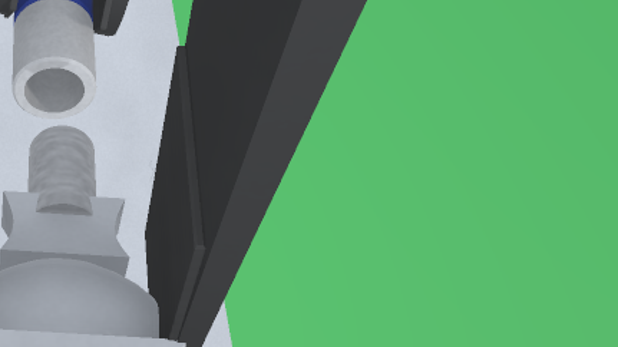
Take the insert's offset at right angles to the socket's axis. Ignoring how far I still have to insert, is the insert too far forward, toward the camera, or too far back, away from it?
It's too far forward.
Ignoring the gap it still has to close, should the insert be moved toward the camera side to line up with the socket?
No
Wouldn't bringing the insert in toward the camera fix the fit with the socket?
No
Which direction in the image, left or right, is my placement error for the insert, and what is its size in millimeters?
Right, 1.0 mm
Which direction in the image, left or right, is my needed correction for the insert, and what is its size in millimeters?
Left, 1.0 mm
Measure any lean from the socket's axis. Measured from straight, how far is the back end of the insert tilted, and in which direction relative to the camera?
7.9°, toward the camera
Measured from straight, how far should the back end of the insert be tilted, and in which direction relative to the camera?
7.9°, away from the camera
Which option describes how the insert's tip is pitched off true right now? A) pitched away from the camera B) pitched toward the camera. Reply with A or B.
A
